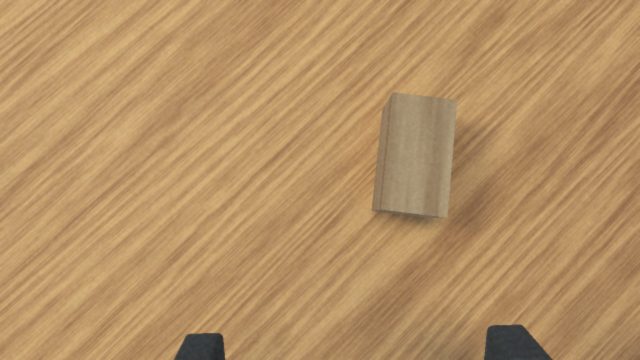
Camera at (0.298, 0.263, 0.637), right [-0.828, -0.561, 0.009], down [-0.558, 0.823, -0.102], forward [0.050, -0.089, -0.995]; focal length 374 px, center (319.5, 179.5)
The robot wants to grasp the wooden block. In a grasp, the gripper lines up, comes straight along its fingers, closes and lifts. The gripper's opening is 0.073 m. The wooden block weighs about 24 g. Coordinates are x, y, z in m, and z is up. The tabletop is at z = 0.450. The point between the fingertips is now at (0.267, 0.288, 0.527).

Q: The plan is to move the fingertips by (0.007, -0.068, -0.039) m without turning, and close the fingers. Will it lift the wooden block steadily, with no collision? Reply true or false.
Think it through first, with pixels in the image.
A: Open fingertips: (332, 166) and (513, 162)
Their height above the table: 0.038 m
Way in: clear.
Between the pads: nothing. They close 0.009 m short of it.
Answer: false

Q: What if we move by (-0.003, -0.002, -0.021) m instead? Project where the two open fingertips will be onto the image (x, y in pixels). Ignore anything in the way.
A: (251, 334) and (466, 328)
